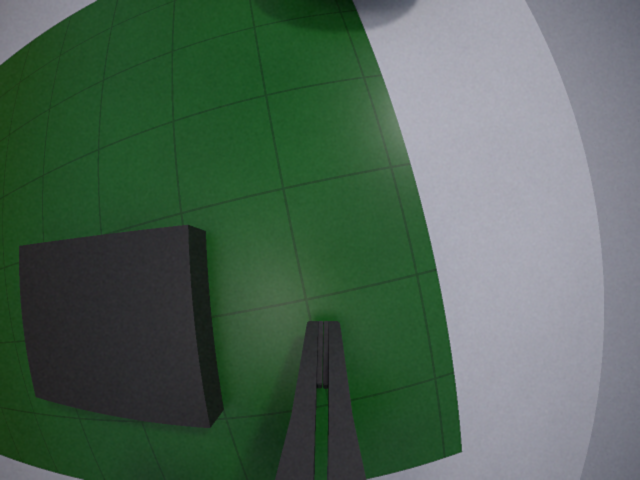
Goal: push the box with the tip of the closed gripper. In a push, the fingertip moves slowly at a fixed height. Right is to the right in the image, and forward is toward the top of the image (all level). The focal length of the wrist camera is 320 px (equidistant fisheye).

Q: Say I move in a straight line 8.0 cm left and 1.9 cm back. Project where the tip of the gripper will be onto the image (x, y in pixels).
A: [155, 353]

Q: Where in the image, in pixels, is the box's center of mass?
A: [102, 326]

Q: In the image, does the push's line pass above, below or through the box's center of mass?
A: Below it

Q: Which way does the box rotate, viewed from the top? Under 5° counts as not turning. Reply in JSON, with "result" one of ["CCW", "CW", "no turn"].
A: {"result": "CW"}

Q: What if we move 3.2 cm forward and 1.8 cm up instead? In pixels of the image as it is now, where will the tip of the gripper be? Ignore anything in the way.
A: [323, 246]
